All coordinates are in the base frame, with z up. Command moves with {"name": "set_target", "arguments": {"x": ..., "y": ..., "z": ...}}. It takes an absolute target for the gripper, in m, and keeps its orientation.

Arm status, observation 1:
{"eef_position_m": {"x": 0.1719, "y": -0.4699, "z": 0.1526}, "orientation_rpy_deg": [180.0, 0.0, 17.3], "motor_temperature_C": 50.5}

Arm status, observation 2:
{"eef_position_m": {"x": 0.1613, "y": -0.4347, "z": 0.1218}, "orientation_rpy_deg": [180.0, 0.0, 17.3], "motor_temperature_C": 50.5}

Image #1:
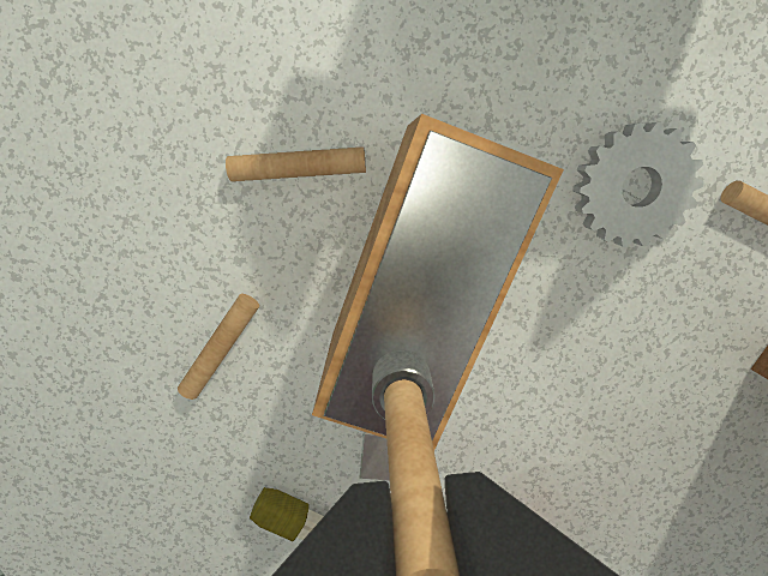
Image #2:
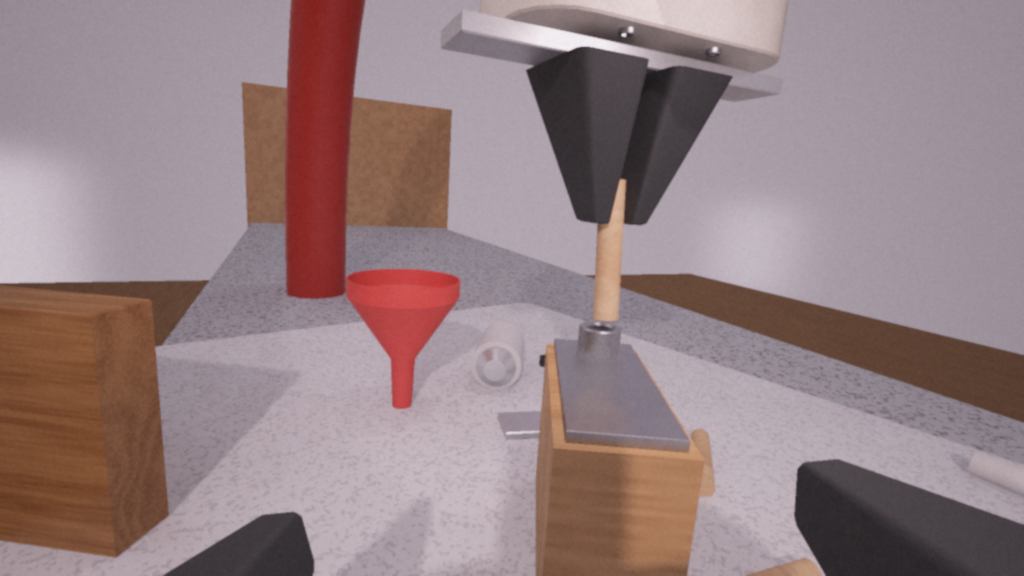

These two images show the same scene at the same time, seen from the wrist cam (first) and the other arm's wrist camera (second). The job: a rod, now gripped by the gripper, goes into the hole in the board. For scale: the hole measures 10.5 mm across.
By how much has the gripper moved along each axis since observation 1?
{"x": -0.0106, "y": 0.0352, "z": -0.0308}
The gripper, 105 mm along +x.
{"name": "set_target", "arguments": {"x": 0.2663, "y": -0.4347, "z": 0.1218}}
